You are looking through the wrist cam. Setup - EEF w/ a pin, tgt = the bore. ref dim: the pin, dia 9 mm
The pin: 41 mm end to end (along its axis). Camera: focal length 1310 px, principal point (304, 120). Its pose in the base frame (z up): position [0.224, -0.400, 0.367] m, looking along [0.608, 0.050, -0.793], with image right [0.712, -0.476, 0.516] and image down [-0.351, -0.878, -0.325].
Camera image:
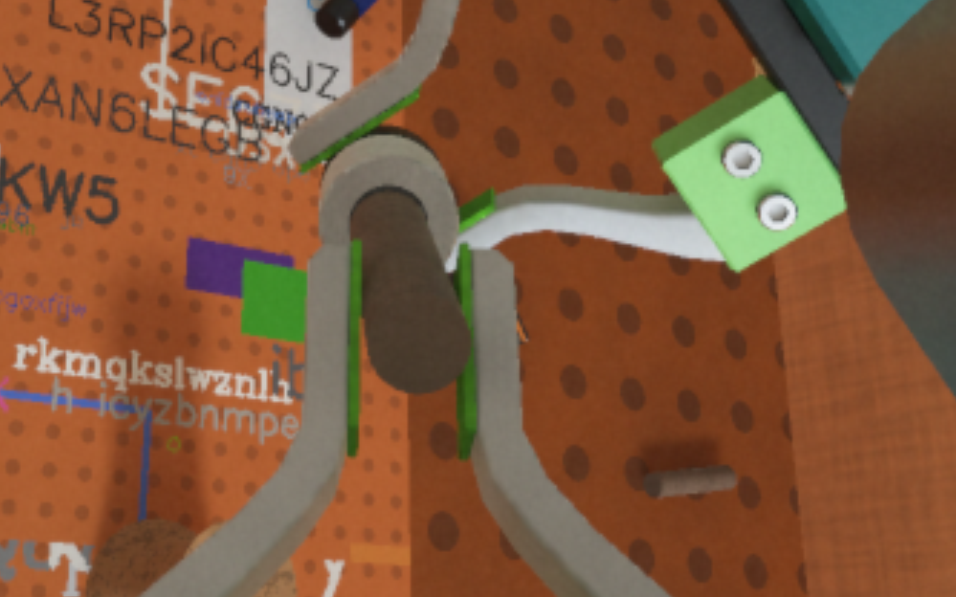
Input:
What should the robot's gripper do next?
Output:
It's lined up and straight, so guide it straight in.
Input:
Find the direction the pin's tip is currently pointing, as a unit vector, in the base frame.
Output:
[0.65, 0.19, -0.73]
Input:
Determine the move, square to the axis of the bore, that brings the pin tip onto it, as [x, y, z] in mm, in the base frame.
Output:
[0.1, -0.1, 0.1]
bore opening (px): (388, 224)
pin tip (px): (388, 229)
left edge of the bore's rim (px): (348, 224)
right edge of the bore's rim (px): (428, 224)
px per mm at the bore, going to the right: 8.5
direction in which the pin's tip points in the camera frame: [0.00, -0.16, 0.99]
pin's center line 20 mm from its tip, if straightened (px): (395, 276)
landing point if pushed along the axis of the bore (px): (387, 224)
